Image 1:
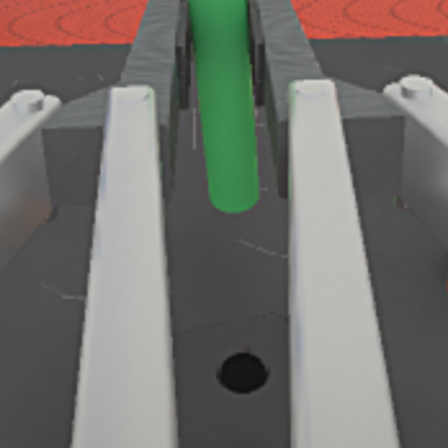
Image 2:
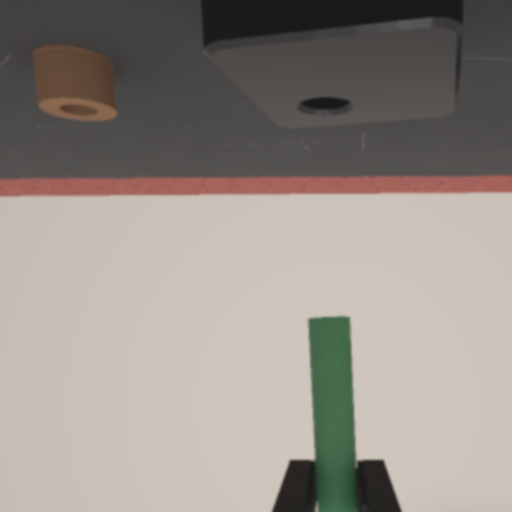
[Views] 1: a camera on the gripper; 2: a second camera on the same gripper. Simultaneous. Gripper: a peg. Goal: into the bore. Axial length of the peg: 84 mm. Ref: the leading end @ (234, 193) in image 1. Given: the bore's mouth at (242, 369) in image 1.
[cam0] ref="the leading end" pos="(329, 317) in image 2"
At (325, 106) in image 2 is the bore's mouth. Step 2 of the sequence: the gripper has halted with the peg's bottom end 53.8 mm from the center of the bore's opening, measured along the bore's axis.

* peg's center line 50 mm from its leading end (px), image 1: (218, 20)
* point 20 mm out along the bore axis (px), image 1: (239, 313)
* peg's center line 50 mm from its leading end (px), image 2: (336, 488)
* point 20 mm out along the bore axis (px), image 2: (326, 189)
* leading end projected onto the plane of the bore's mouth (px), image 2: (325, 113)
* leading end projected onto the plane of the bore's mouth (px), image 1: (242, 352)
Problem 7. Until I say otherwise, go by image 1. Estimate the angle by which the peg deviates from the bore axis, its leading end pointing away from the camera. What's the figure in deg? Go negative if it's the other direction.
6
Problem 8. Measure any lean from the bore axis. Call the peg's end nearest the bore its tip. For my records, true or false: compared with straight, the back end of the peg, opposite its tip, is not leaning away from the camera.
True
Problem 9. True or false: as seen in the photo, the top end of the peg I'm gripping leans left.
True
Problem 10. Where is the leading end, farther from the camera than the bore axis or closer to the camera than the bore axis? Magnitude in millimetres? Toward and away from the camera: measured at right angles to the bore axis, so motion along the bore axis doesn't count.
farther, 5.3 mm
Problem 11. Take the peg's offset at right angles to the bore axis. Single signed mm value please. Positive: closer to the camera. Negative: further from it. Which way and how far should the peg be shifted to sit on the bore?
5.3
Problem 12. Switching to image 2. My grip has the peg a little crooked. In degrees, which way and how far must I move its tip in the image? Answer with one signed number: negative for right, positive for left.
-2°
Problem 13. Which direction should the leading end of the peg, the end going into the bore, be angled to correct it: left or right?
right
